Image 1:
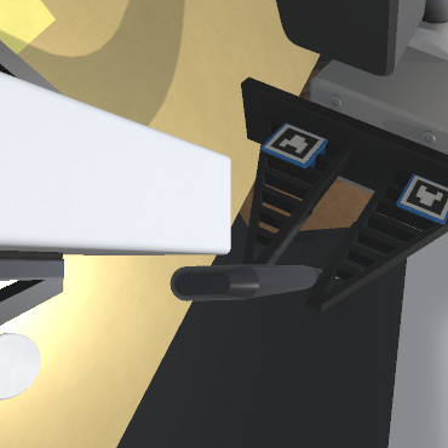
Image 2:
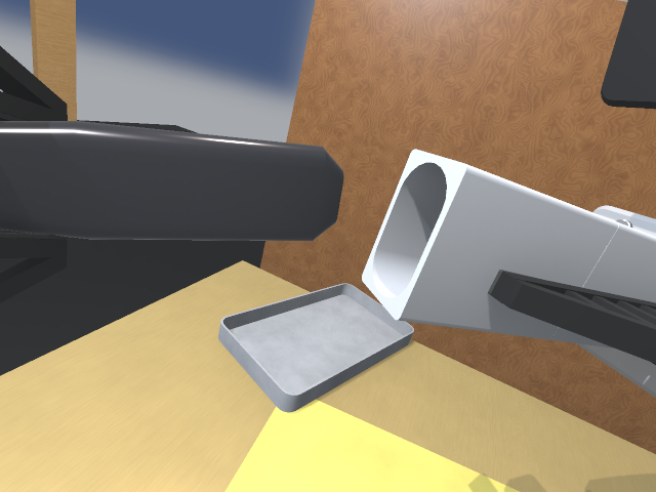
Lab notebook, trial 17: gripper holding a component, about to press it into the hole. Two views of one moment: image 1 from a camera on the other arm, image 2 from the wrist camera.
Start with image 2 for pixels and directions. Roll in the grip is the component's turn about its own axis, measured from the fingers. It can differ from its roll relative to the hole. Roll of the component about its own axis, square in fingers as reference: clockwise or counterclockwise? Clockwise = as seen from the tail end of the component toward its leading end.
clockwise
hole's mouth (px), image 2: (405, 231)
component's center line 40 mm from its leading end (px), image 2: (72, 182)
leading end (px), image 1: (202, 283)
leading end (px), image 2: (336, 196)
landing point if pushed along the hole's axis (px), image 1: (164, 285)
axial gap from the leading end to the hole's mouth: 0.80 cm
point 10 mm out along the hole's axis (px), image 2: (351, 217)
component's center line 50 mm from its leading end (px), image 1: (296, 277)

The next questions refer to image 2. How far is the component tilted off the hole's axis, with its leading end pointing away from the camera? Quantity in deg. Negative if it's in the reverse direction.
-2

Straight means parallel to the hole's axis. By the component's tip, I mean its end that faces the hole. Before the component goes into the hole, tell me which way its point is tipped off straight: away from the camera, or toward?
Toward

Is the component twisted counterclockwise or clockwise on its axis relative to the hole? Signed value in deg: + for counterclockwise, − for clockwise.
-2

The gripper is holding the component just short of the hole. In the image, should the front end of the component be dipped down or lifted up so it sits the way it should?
down

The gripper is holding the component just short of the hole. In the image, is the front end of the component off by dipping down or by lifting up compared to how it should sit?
up
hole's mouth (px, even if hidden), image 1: (162, 208)

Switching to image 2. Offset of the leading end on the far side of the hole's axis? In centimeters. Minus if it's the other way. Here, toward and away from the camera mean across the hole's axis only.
1.16

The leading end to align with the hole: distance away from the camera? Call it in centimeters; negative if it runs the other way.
-1.16
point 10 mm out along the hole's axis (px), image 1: (208, 215)
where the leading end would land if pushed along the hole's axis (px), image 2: (374, 207)

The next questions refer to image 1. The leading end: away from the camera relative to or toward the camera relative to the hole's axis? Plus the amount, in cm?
toward, 0.11 cm

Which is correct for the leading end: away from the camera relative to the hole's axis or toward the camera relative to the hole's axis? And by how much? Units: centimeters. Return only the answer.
toward, 0.11 cm
